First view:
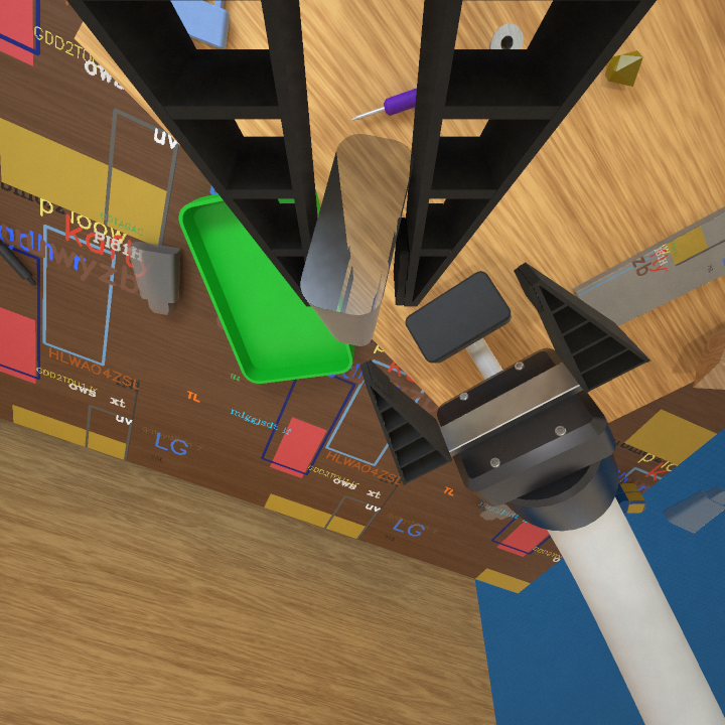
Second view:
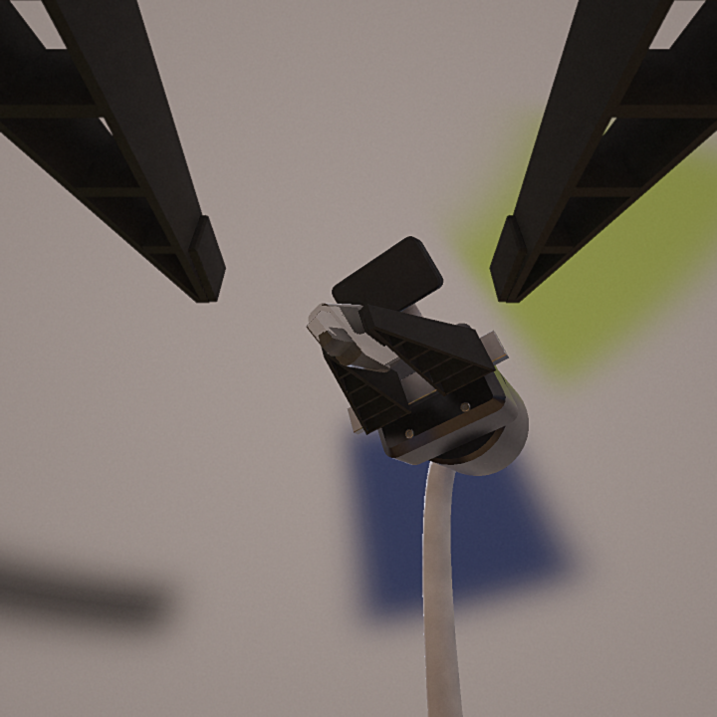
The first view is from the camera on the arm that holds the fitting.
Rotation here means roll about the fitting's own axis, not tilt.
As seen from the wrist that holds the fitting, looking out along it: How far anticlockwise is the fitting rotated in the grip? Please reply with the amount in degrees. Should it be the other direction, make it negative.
-12.9
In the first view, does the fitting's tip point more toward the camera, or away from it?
Away
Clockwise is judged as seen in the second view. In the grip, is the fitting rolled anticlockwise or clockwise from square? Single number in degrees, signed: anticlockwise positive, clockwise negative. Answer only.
12.9
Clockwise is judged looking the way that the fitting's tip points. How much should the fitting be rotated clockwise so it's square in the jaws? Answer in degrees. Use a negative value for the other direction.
-12.9
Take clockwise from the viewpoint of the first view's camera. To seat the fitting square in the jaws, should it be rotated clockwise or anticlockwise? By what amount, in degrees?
Anticlockwise, 12.9°
